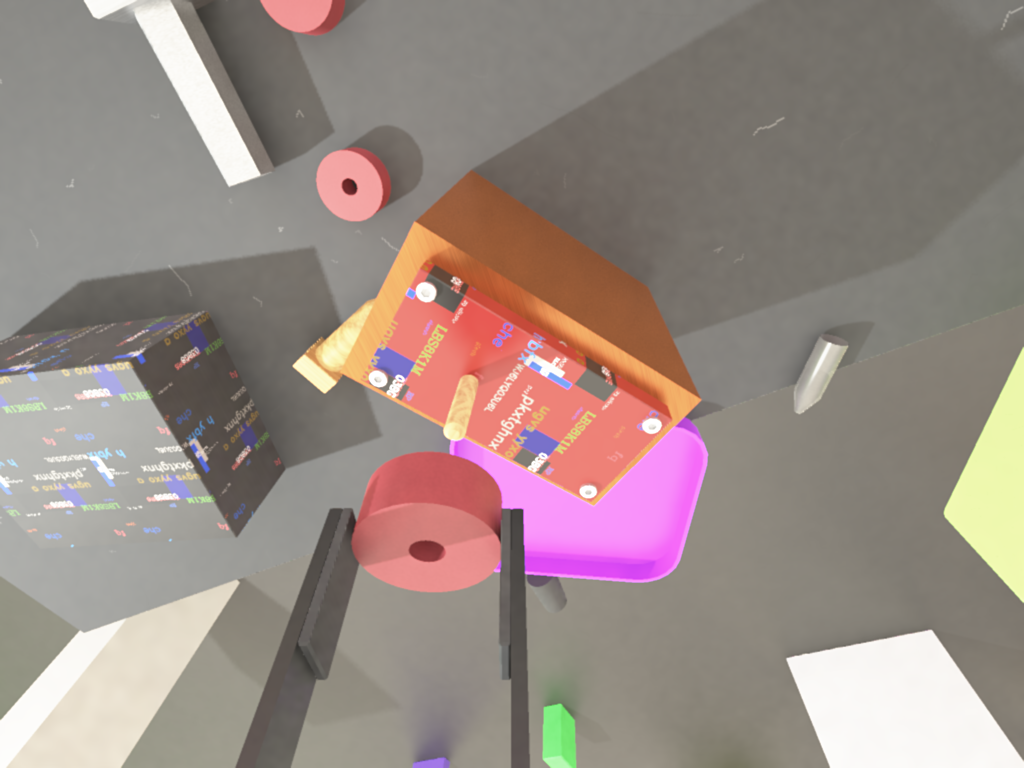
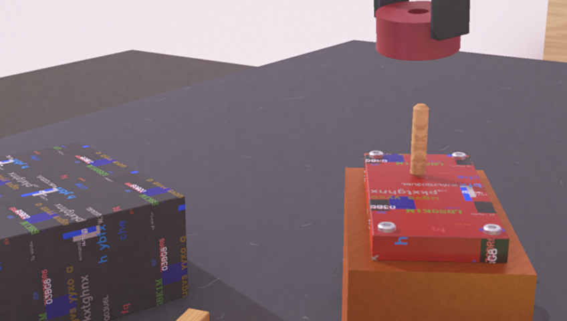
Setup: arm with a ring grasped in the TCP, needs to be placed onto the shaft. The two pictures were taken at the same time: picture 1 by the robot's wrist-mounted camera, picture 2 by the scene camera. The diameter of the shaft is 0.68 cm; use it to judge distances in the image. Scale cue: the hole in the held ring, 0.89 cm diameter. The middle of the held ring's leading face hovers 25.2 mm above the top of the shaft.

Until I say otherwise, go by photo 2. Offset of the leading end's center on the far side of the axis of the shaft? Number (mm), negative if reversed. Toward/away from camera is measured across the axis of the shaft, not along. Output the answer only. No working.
-1.2
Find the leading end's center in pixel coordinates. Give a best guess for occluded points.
(418, 48)
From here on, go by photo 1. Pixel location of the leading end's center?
(435, 498)
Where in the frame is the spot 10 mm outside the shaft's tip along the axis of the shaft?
(447, 455)
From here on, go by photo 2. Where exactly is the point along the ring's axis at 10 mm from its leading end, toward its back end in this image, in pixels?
(418, 25)
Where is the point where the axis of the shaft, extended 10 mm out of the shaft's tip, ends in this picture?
(422, 82)
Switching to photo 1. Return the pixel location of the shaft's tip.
(453, 434)
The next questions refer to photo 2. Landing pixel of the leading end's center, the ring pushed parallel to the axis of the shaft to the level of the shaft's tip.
(415, 105)
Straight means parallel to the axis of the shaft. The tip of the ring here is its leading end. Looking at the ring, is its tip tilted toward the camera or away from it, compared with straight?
away
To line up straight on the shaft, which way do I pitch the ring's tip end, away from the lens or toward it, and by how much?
Toward the lens, 7.3°
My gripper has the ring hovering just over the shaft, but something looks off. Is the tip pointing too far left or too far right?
Too far right.
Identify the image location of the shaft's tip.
(421, 104)
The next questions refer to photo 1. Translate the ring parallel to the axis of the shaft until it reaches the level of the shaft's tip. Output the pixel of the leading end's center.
(452, 441)
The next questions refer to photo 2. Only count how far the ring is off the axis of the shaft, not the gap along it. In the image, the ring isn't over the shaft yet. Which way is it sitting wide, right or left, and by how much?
Left, 2.5 mm
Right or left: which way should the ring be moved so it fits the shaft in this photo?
right
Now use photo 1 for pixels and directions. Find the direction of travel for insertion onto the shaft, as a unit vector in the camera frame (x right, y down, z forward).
[0.08, -0.51, 0.86]
